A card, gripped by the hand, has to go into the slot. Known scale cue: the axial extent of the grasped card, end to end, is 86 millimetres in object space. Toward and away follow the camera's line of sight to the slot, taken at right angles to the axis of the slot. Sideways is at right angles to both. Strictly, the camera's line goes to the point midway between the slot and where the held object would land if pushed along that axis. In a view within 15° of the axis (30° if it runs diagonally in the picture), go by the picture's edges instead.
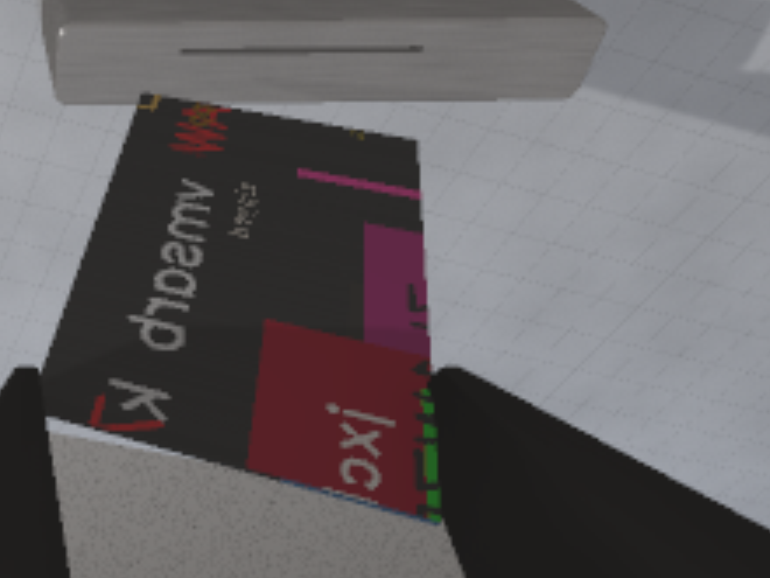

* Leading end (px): [273, 116]
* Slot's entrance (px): [301, 50]
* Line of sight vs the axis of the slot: 32°
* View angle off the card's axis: 33°
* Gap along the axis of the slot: 25 mm
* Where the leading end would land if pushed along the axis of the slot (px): [241, 64]
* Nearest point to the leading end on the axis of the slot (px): [341, 101]
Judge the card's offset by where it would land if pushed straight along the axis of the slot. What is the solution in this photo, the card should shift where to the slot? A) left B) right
B
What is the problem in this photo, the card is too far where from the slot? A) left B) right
A
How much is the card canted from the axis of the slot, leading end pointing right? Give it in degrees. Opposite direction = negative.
19
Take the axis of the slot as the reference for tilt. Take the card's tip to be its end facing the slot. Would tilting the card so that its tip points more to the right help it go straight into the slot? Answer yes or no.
no
